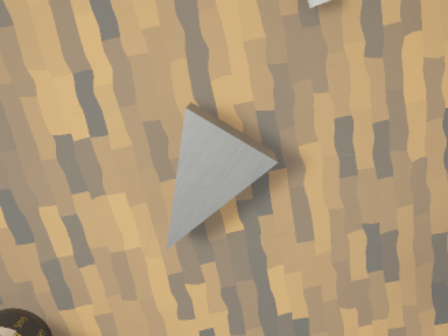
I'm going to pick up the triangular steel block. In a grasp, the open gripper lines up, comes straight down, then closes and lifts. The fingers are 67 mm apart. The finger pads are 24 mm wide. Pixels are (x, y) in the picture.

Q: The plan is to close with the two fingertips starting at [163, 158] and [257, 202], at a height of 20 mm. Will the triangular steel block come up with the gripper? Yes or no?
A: Yes
